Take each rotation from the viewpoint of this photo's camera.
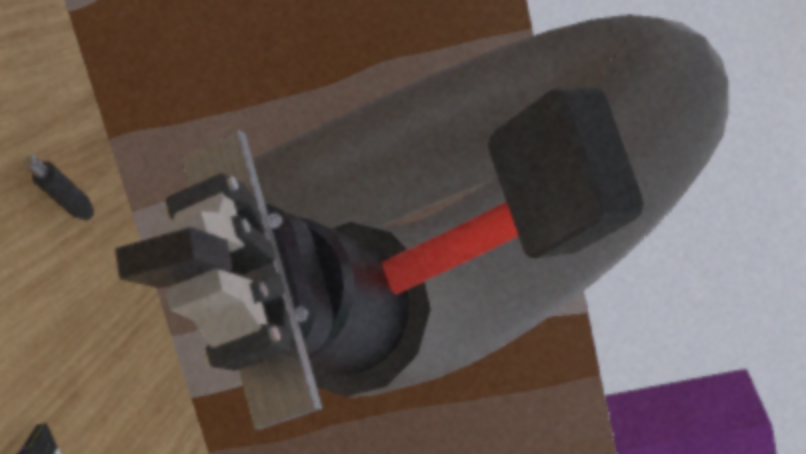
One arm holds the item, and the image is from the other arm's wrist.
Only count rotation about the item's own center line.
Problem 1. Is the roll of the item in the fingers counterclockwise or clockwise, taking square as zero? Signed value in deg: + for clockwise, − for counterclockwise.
7
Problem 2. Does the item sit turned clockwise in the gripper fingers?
Yes
